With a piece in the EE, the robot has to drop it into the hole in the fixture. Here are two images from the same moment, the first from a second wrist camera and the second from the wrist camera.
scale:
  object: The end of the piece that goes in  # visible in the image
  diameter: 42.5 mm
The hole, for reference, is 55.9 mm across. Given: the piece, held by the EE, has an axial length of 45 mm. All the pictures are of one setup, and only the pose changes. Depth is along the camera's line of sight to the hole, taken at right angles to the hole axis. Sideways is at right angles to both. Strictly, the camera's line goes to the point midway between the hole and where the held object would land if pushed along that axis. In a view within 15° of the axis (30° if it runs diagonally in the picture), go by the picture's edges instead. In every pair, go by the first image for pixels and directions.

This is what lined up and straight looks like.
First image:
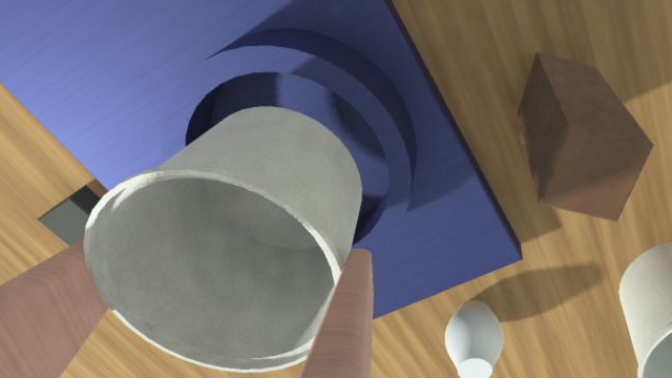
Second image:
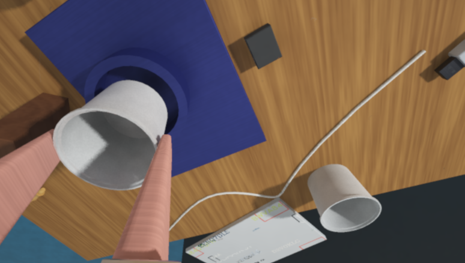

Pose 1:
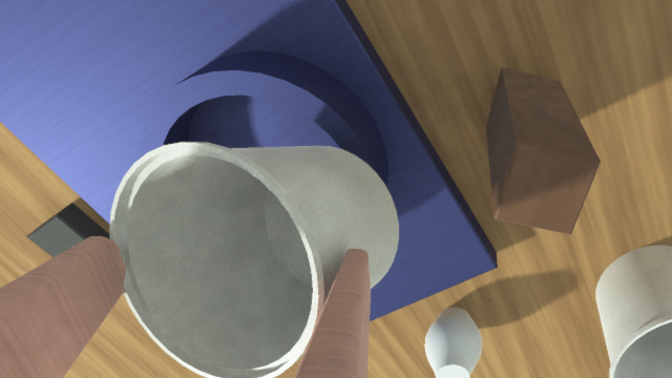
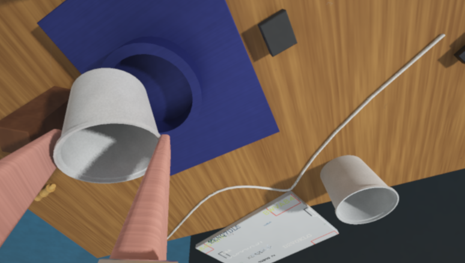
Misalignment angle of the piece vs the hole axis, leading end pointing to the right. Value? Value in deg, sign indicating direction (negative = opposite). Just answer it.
+24

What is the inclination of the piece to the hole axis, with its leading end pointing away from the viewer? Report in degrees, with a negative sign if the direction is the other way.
+5

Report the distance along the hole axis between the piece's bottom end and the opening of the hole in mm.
10.9 mm

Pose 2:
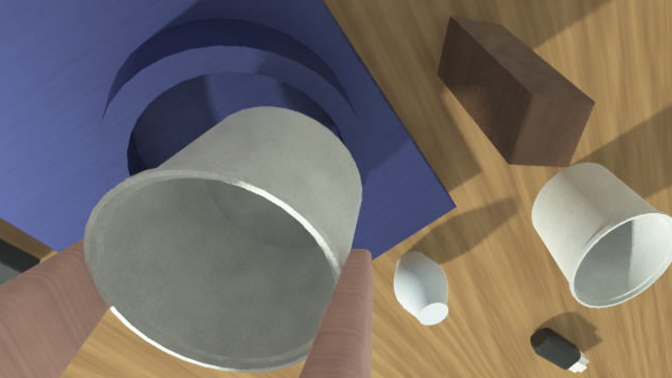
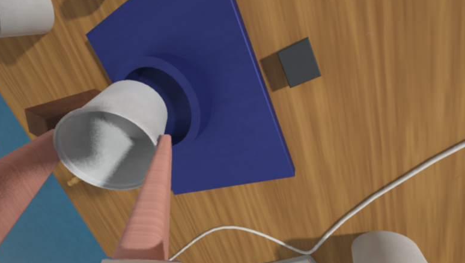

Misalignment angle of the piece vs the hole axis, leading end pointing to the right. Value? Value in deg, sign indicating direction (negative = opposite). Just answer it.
+21

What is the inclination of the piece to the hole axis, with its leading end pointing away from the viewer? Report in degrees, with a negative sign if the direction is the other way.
+6

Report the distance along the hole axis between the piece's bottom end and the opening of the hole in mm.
9.0 mm

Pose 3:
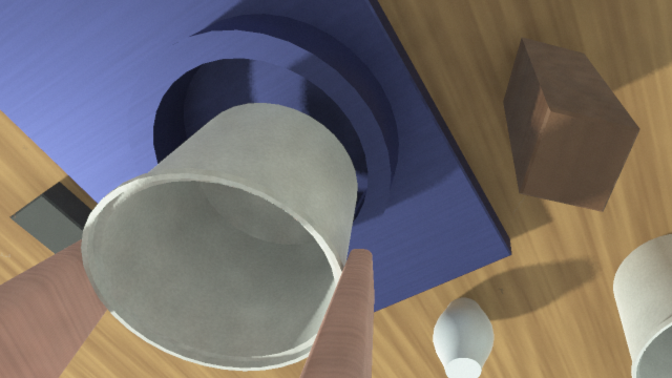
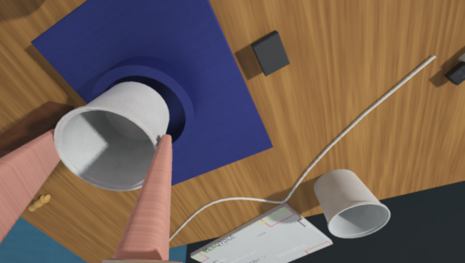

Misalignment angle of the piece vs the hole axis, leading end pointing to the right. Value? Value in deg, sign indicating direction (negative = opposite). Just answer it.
-2

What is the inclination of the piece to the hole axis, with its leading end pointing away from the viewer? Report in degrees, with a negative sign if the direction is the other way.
0

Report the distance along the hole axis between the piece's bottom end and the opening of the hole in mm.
1.5 mm

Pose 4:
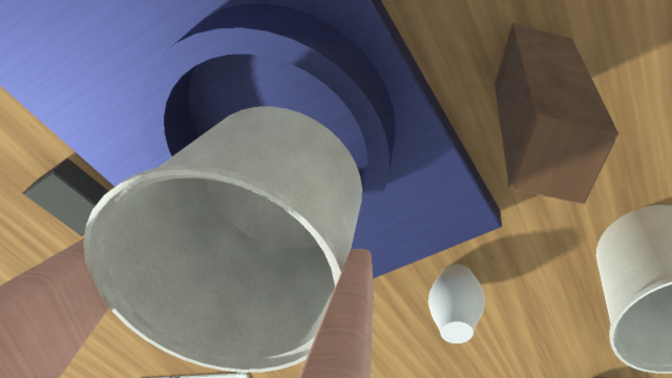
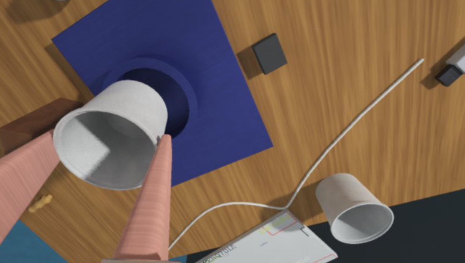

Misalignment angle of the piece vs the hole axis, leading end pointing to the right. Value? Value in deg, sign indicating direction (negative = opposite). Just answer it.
+4

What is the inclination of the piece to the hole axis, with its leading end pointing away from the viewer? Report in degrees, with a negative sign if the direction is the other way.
+5

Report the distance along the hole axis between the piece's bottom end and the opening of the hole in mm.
12.5 mm
